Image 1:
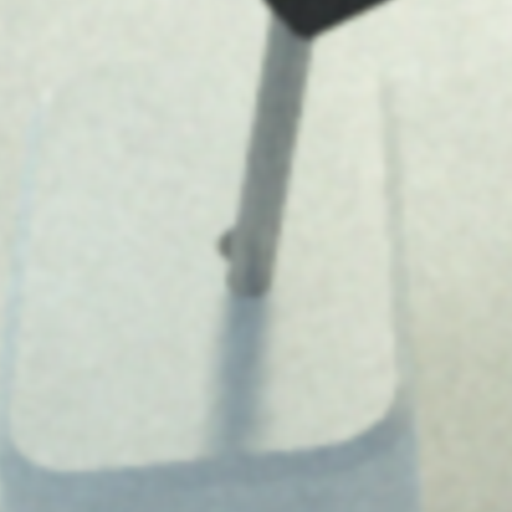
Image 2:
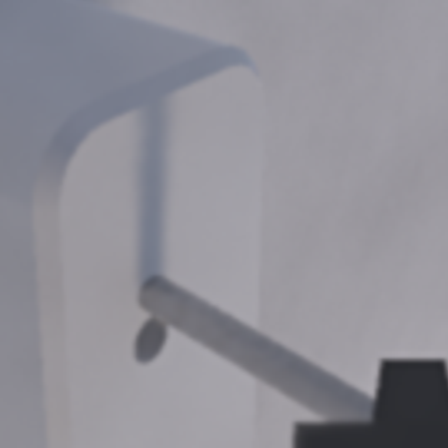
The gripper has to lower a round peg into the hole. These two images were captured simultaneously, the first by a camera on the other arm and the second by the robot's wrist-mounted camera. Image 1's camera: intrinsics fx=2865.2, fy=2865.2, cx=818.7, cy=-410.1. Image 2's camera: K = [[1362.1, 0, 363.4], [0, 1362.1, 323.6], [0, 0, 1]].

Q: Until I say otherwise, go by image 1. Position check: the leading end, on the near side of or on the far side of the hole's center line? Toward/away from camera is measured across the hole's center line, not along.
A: Near side
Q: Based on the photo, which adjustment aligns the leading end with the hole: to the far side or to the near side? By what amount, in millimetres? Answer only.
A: Far side, 7 mm
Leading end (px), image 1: (248,282)
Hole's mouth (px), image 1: (247,242)
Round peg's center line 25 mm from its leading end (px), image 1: (284,73)
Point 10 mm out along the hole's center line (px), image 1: (240,161)
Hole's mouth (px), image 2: (151,339)
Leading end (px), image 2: (153,292)
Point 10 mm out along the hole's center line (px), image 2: (220,369)
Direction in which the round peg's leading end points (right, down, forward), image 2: [-0.72, -0.39, 0.57]
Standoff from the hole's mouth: 1 mm
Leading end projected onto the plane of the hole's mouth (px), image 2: (149,291)
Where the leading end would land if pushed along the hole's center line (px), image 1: (249,286)
